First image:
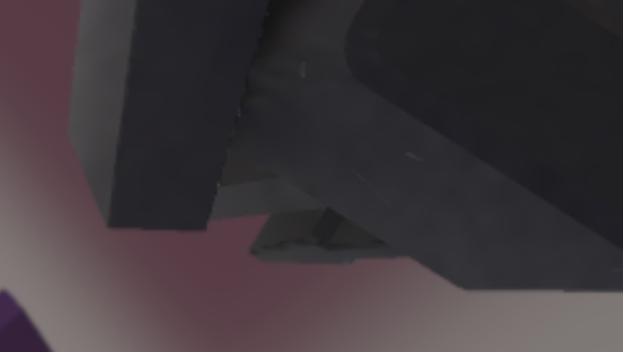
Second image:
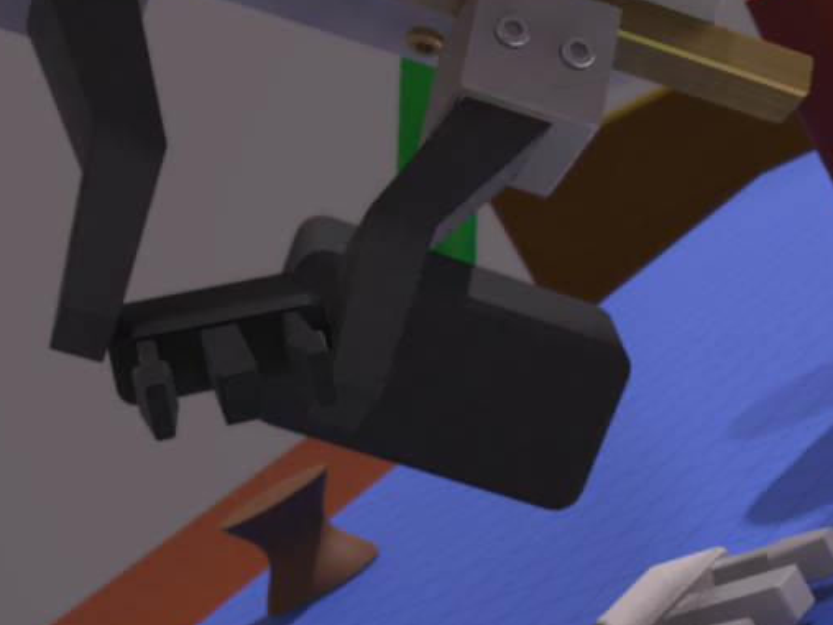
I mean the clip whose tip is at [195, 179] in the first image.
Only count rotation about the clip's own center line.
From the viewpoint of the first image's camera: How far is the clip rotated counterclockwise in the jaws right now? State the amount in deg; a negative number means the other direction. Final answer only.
-27

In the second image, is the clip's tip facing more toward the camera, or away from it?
Toward
